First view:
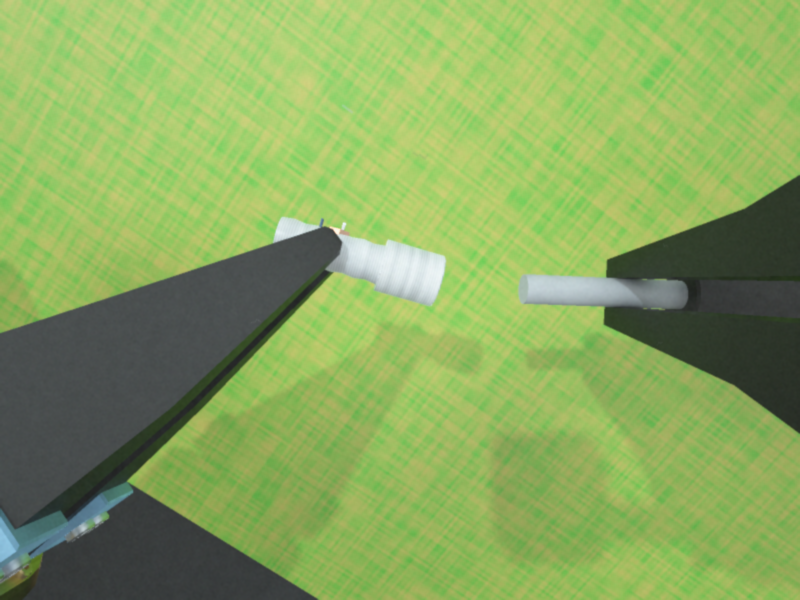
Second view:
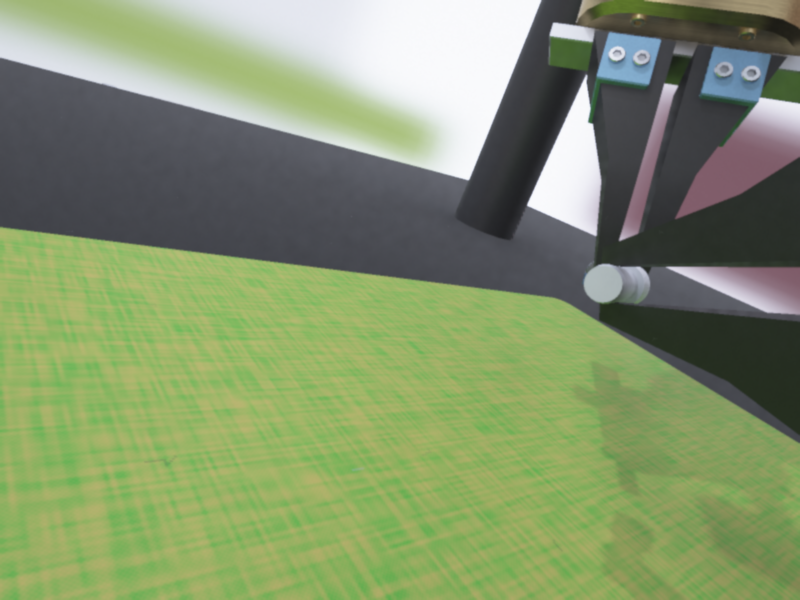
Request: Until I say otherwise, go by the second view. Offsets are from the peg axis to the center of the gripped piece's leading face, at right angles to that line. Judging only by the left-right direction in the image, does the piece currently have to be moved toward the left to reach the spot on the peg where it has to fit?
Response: No
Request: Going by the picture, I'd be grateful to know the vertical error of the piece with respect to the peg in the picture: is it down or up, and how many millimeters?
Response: Up, 1 mm
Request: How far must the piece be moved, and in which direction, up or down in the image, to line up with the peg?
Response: 1 mm down
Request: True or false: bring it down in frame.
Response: True
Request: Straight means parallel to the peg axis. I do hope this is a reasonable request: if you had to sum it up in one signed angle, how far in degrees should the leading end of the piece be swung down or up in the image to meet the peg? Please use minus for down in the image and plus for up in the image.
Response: +3°
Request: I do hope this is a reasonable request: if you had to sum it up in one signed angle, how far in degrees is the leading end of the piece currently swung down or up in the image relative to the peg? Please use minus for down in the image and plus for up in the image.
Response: -3°
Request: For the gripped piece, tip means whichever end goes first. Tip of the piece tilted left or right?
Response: Right
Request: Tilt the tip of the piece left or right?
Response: Left
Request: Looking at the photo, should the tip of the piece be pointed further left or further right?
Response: It should be pointed further left.
